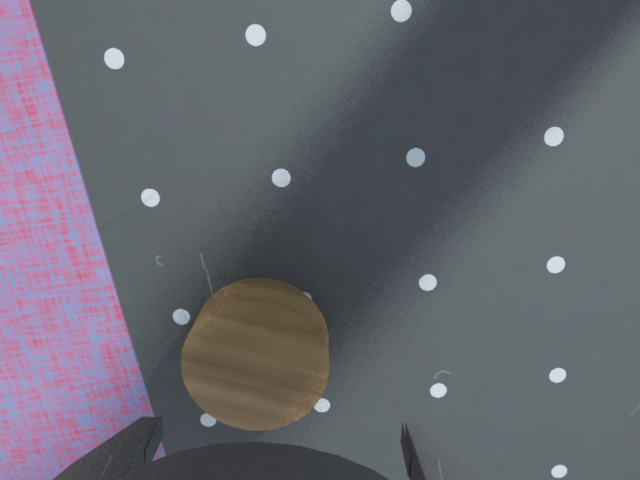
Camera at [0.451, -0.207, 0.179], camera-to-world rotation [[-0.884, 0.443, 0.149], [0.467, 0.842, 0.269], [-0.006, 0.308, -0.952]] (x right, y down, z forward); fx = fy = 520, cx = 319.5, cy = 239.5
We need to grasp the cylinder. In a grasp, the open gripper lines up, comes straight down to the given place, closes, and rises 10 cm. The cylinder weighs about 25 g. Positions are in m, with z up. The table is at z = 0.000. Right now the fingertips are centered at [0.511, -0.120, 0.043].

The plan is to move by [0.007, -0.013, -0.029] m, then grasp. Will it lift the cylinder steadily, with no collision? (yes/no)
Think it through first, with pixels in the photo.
Open fingertips: [150, 355] and [356, 360]
Their height above the table: 0.014 m
Way in: clear.
The fingers overlap it by 0.006 m from their tips.
Width at the pads: 0.050 m
Once gripped, the pads press on it head-on.
Weight: about 25 g
Center of mass: [258, 353], 0.001 m horizontally from the middle of where it's gripped
The pads can hold that.
Answer: yes

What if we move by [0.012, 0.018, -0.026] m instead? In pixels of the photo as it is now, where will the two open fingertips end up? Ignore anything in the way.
[182, 431] and [382, 436]

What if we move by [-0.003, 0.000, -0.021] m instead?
[188, 382] and [401, 387]

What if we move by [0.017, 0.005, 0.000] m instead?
[125, 459] and [358, 465]

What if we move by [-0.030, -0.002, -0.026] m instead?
[252, 339] and [465, 344]
